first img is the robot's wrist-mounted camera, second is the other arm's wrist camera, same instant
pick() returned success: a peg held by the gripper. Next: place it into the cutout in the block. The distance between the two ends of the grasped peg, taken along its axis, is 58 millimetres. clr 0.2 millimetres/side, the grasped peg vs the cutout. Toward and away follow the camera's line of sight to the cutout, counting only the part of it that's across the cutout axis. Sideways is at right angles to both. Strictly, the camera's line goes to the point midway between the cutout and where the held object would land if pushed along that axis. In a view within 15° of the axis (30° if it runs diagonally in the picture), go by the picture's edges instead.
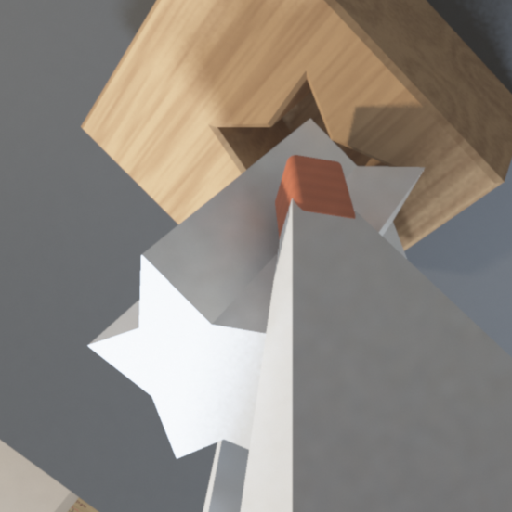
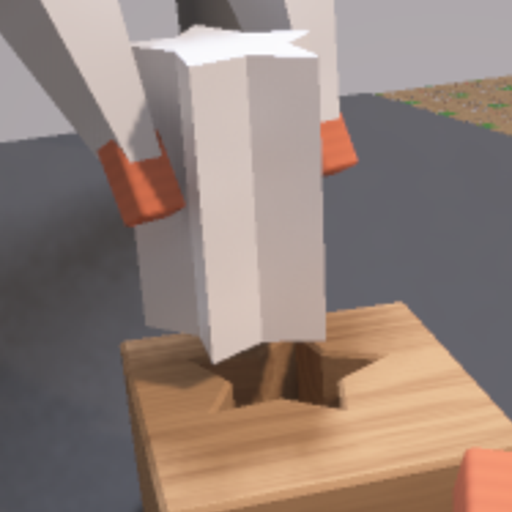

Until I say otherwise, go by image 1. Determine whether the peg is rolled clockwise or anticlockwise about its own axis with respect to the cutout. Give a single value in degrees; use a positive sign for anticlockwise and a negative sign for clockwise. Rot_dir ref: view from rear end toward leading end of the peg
26
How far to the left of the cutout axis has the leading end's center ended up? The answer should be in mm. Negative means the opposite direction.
-12.6
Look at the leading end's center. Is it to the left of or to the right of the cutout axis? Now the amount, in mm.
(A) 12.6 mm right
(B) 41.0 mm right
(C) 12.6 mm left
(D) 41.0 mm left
A
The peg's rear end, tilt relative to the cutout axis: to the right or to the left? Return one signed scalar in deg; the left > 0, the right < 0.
3
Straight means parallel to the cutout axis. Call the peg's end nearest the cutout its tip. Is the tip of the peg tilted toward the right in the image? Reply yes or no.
yes
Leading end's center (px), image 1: (339, 213)
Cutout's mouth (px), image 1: (294, 174)
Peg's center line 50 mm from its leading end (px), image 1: (223, 348)
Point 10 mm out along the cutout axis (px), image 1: (277, 193)
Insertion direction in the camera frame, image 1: [0.45, -0.55, 0.70]
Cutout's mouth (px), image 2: (286, 371)
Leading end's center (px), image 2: (244, 320)
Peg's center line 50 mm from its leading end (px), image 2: (229, 86)
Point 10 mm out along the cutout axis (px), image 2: (283, 327)
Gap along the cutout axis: 7.7 mm
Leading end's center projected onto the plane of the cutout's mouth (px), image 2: (246, 353)
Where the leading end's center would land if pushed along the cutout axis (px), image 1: (350, 197)
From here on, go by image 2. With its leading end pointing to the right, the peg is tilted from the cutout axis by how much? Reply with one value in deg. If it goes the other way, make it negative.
-1
